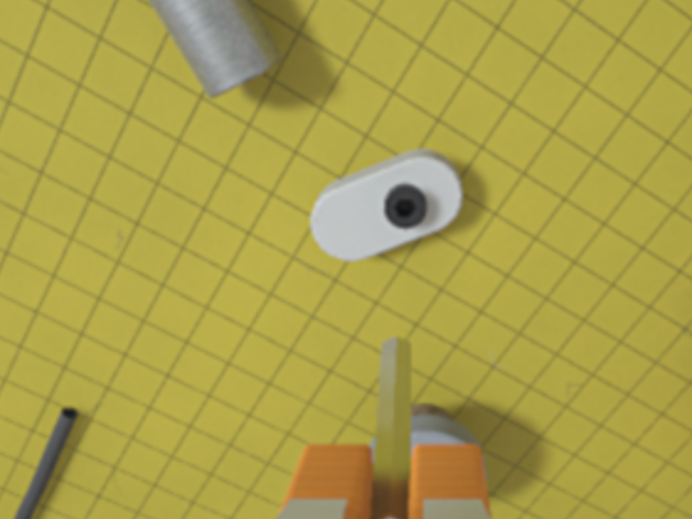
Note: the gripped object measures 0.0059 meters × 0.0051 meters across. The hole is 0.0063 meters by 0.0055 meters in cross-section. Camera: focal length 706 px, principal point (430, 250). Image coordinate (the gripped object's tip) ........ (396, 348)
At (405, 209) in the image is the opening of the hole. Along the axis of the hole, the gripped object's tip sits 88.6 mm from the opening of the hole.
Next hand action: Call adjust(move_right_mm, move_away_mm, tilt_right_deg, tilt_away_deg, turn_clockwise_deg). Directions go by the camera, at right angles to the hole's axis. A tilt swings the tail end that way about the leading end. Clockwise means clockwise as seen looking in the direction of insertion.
adjust(-0.1, 5.5, -1, -2, -22)
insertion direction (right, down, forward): [-0.01, -0.39, 0.92]
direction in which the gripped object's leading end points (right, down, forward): [-0.03, -0.42, 0.91]
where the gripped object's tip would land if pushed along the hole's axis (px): (406, 192)
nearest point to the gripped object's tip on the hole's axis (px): (394, 375)
